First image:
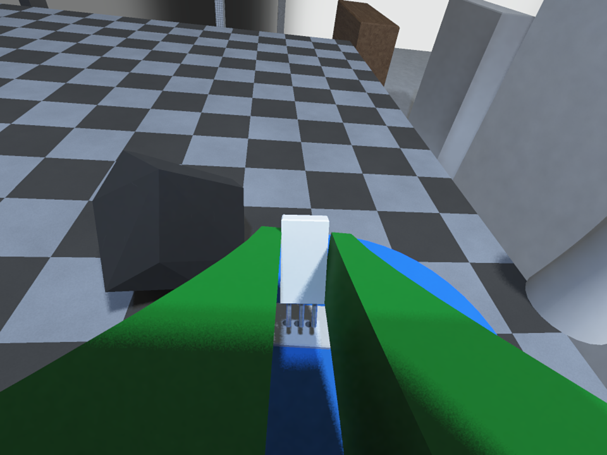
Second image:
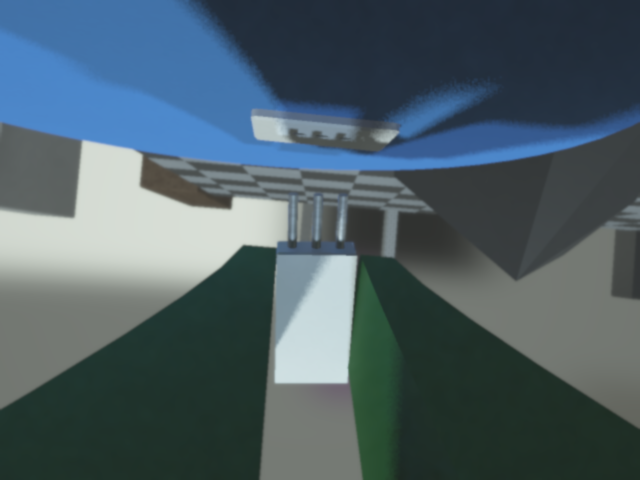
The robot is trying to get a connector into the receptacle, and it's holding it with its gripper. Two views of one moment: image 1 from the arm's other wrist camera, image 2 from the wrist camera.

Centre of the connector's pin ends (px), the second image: (318, 194)
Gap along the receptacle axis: 9.6 mm
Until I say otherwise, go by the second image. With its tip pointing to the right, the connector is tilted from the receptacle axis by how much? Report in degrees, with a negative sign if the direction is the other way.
-2
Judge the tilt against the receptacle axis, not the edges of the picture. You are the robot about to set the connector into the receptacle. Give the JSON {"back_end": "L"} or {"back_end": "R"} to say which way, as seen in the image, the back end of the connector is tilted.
{"back_end": "R"}
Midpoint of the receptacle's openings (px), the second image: (321, 136)
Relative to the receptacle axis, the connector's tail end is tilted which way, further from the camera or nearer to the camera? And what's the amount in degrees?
Further, 25°
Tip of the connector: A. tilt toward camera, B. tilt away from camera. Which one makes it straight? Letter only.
B
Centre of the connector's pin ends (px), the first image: (301, 326)
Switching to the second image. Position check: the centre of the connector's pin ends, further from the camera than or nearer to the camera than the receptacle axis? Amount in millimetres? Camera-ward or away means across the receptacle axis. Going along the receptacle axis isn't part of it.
Nearer, 6.5 mm
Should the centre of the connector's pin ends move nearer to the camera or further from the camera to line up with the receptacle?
Further
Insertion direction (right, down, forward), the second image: [0.08, -1.00, 0.03]
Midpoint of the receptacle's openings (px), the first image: (297, 323)
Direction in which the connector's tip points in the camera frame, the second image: [0.04, -0.92, -0.40]
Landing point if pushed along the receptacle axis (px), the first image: (297, 343)
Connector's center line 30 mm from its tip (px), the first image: (305, 221)
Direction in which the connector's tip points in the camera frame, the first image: [-0.03, 0.96, 0.29]
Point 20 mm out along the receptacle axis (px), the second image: (310, 267)
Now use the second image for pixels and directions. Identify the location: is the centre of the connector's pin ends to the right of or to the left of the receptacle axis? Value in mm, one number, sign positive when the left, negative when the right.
-0.2
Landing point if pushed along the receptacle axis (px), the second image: (324, 126)
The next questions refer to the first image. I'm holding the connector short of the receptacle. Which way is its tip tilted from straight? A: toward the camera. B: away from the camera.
A
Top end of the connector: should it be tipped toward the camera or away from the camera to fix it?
toward
